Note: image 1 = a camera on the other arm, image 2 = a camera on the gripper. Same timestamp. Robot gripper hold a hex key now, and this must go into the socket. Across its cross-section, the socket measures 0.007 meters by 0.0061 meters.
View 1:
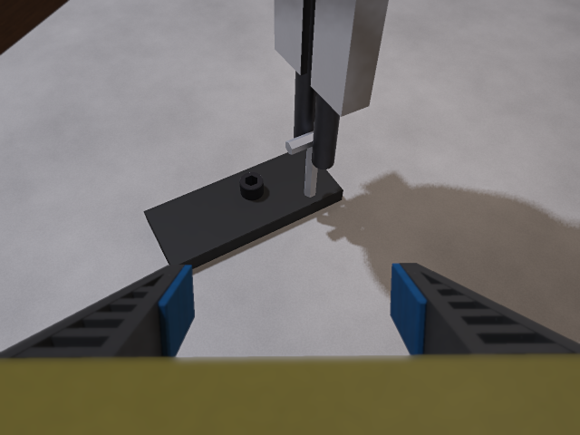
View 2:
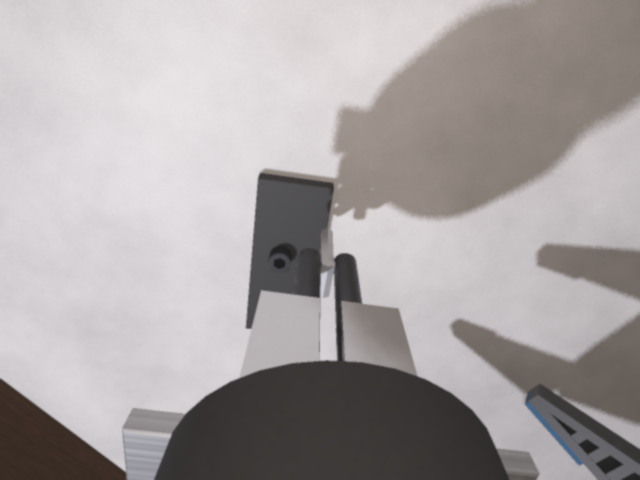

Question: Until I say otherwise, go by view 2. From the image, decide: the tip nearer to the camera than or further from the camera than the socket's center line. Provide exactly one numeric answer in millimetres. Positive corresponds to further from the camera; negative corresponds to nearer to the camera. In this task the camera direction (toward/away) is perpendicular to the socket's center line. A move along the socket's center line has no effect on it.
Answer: -19

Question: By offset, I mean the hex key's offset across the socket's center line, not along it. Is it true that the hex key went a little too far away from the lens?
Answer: No

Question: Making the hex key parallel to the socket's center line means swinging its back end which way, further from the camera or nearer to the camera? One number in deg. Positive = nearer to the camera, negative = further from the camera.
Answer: -1.3

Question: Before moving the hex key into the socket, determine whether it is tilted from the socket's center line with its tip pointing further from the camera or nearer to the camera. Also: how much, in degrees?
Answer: further, 1.3 deg

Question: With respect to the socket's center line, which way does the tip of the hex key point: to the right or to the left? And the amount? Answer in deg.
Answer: right, 1.5 deg

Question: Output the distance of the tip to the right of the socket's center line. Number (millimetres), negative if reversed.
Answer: +23

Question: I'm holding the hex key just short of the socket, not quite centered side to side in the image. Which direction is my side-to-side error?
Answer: Rightward.

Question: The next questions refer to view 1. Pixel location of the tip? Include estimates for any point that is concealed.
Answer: (309, 193)

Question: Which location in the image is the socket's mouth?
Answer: (251, 180)

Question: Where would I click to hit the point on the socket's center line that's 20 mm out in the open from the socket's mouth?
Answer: (248, 152)

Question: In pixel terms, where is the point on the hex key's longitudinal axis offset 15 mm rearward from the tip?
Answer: (311, 171)

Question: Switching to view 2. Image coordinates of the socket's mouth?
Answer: (279, 263)

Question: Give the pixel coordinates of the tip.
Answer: (326, 233)

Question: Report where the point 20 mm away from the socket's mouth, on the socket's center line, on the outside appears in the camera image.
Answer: (276, 285)

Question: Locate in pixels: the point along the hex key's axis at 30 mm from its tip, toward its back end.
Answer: (327, 262)

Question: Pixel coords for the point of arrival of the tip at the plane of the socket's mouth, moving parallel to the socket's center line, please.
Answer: (326, 232)

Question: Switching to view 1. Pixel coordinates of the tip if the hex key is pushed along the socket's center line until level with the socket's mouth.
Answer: (309, 193)
